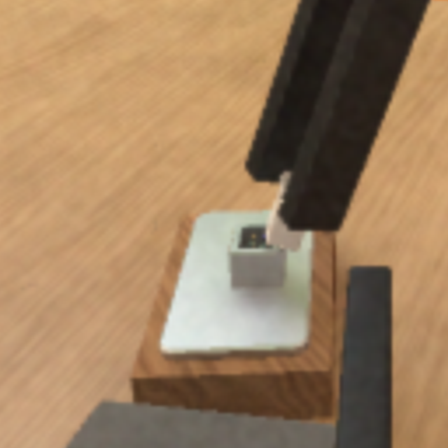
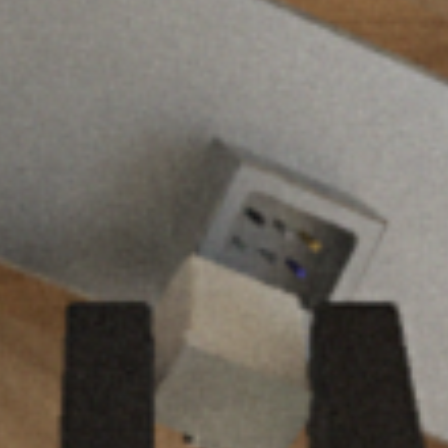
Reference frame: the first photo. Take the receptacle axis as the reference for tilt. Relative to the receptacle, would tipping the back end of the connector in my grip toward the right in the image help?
No
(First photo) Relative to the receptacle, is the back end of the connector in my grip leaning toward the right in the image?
Yes
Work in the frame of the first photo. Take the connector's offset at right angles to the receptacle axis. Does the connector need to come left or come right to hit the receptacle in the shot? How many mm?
Left, 6.5 mm
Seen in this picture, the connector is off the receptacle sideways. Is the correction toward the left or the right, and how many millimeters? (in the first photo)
Toward the left, 6.5 mm
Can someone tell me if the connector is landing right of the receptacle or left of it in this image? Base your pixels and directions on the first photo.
It's landing right of it.
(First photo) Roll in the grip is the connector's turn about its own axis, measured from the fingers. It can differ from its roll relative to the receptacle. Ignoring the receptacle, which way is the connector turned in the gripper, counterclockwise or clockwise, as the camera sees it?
It's turned clockwise in the gripper.
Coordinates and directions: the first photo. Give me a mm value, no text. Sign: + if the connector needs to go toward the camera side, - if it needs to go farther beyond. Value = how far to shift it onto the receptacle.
-4.5
